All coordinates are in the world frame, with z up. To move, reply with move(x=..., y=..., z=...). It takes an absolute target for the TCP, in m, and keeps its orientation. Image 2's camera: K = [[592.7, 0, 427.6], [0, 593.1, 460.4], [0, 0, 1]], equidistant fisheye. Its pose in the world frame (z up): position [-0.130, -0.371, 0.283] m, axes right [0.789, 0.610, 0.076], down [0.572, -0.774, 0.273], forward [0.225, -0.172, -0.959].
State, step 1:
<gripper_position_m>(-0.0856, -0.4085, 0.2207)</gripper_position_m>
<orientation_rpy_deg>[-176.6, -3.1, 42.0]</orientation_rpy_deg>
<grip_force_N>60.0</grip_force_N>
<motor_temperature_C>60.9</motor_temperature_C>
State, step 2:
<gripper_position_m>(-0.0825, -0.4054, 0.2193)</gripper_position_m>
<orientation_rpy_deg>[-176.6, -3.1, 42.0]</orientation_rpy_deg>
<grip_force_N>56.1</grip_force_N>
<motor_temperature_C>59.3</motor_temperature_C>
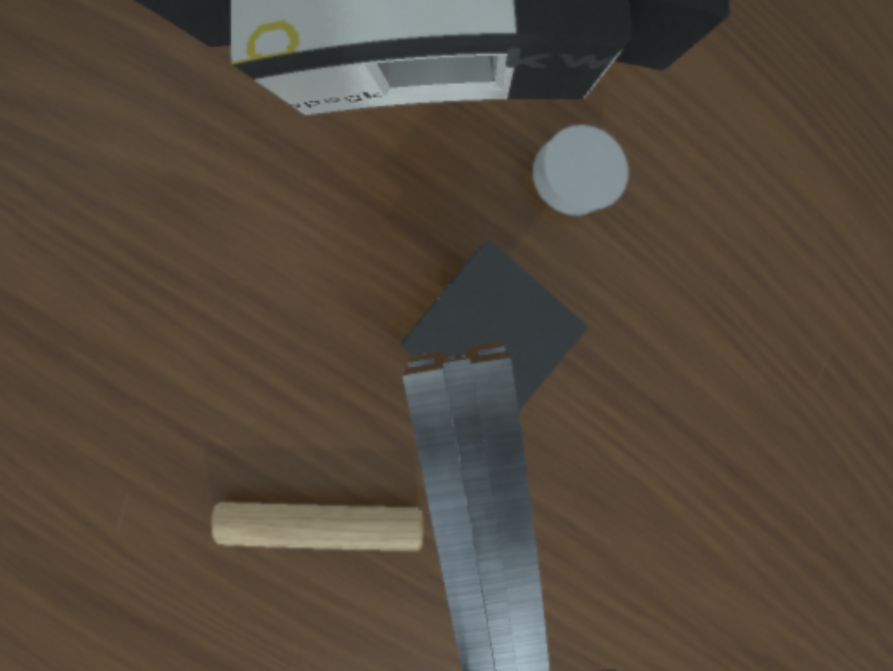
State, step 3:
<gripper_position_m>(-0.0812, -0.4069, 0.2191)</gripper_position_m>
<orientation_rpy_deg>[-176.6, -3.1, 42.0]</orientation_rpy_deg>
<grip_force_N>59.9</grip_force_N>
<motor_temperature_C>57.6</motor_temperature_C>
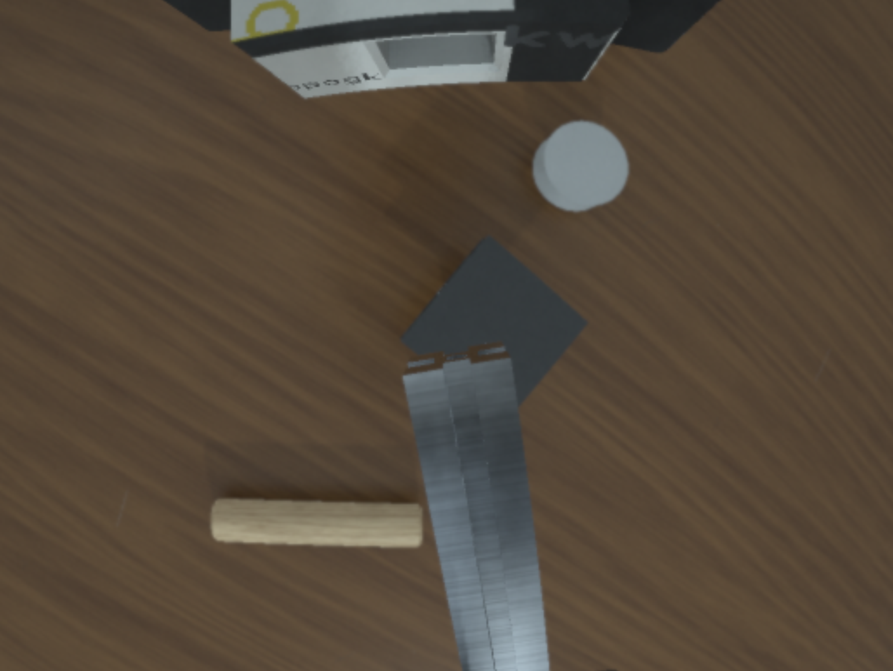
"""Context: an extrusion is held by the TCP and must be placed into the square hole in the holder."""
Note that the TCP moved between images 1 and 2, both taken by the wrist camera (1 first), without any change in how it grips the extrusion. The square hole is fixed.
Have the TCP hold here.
move(x=-0.0812, y=-0.4069, z=0.2191)
